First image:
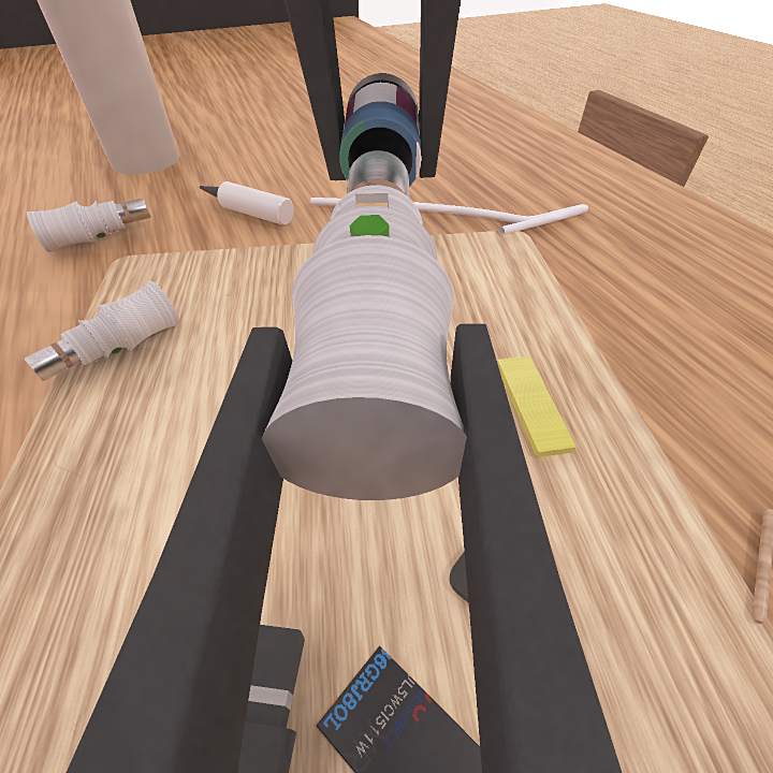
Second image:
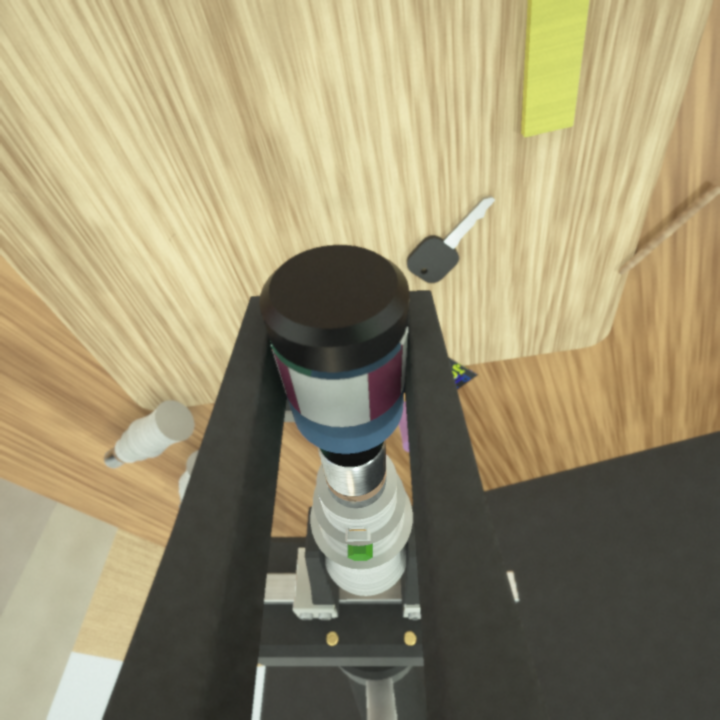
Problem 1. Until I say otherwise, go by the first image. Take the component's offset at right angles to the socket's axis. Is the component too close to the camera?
Yes.
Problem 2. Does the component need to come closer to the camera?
No.
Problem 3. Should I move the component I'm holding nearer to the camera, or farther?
I should move it farther.
